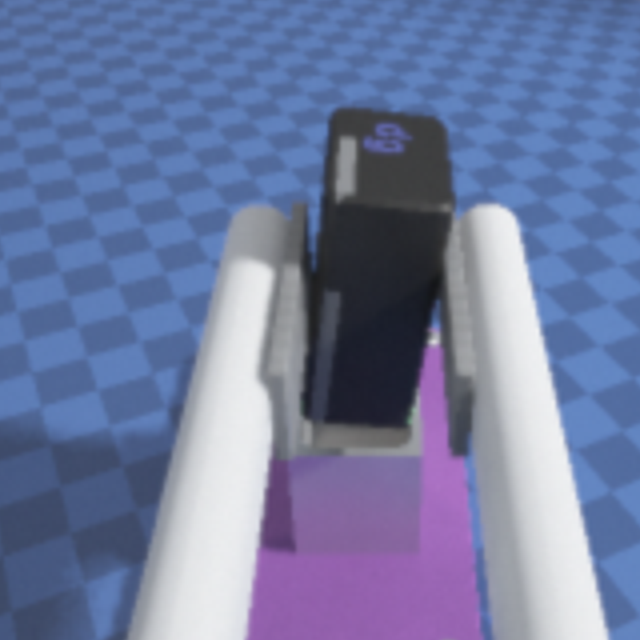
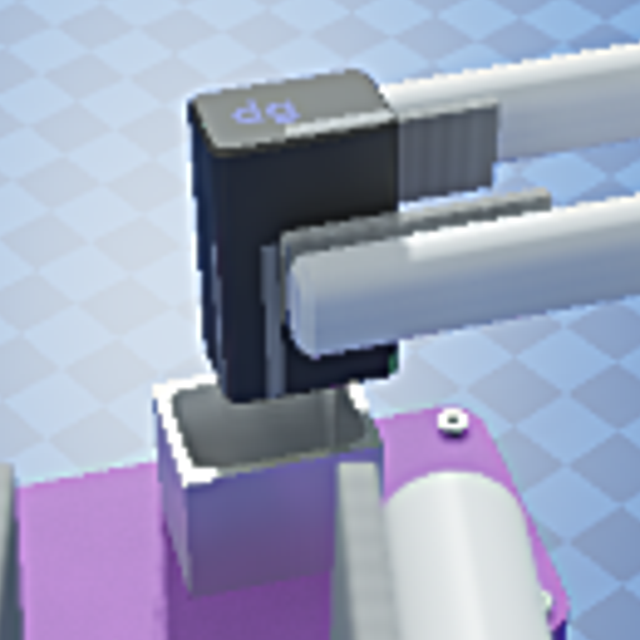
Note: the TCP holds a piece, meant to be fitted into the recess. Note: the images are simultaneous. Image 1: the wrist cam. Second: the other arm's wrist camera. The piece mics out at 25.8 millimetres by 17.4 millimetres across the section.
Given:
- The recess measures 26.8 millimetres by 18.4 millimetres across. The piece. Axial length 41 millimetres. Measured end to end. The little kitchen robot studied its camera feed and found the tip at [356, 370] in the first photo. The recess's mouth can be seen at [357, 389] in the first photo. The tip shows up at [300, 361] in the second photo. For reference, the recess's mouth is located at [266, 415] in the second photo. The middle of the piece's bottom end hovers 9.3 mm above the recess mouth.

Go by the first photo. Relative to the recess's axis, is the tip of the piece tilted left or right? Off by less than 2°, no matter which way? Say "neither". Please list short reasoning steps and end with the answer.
Tip at [356, 370]
30 mm back along its center line: [379, 217]
If it were straight, that would be at [353, 215]
The difference has a component of 26.4 px right
At about 6.96 px/mm, that's 26.4 / 6.96 = 3.8 mm
Its upper end leans asin(3.8 / 30) = 7° that way, so its tip points left
Answer: Left
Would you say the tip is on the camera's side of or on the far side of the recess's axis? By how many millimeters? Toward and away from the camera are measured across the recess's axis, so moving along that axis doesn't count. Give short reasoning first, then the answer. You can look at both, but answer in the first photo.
The first photo: tip at [356, 370], recess at [357, 389]
The second photo: tip at [300, 361], recess at [266, 415]
Let g be the gap along the axis, d the offset away from the first photo's camera, and s the offset to the right in the first photo
s ≈ 0.0 mm
In the first photo it looks 3.1 mm out along the axis: 0.72 g + 0.69 d = 3.1
In the second photo it looks 5.0 mm across the axis (right is positive): -0.96 d - 0.27 s = 5.0
Solving: g = 9.3 mm, d = -5.2 mm
Answer: Camera's side, 5.2 mm
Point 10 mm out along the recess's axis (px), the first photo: [356, 345]
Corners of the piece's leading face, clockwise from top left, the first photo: [312, 317], [403, 326], [406, 429], [302, 421]
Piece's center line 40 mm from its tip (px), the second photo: [291, 113]
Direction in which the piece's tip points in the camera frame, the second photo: [0.05, 0.77, 0.64]
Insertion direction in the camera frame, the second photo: [0.02, 0.68, 0.73]
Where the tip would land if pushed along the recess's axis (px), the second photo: [300, 407]
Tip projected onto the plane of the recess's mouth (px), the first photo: [357, 411]
